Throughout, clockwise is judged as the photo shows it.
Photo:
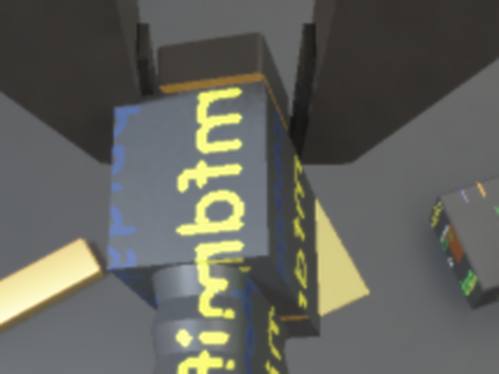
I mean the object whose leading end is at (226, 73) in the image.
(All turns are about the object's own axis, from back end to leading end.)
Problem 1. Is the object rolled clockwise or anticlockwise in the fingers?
anticlockwise

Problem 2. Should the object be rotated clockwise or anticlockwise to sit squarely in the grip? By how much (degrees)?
clockwise, 15°
